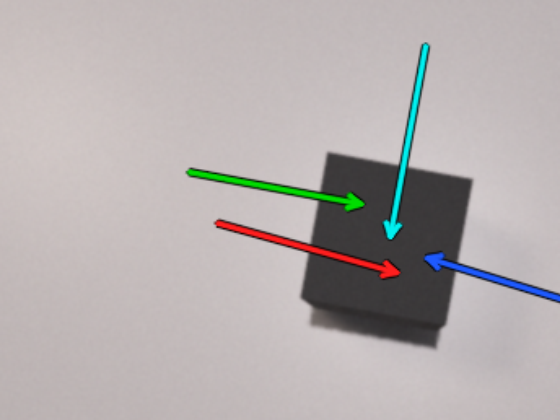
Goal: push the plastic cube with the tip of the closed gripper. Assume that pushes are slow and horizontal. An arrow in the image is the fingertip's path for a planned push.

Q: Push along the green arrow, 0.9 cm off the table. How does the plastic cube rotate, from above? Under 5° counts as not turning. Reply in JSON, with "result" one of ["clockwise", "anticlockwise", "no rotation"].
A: {"result": "clockwise"}
